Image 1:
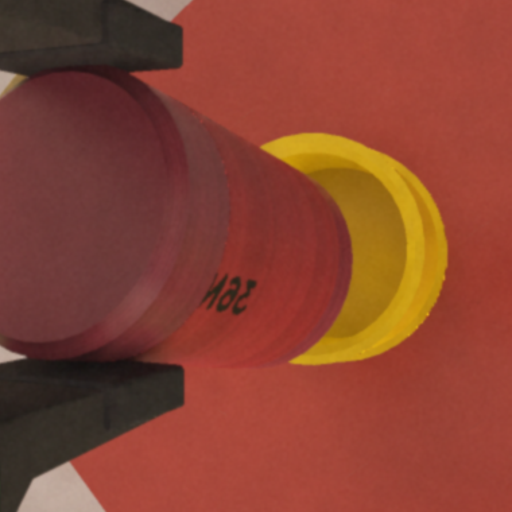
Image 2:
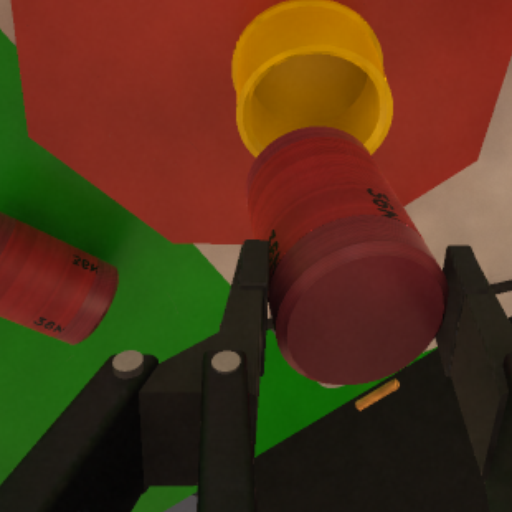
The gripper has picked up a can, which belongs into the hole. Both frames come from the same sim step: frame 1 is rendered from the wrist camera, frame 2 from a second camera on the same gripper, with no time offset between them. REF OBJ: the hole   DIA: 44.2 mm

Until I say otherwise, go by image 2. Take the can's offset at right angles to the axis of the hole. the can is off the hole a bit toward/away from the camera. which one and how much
toward, 1 mm
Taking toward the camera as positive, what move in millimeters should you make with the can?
-1 mm
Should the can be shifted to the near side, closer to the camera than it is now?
No
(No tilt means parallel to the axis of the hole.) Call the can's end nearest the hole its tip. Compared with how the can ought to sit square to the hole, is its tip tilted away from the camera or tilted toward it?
Away from the camera
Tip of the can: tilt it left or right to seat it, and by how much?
Right by 8°
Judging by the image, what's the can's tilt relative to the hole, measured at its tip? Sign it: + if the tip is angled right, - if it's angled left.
-8°
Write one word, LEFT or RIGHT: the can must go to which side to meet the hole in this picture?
RIGHT
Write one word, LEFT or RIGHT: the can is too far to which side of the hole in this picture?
LEFT
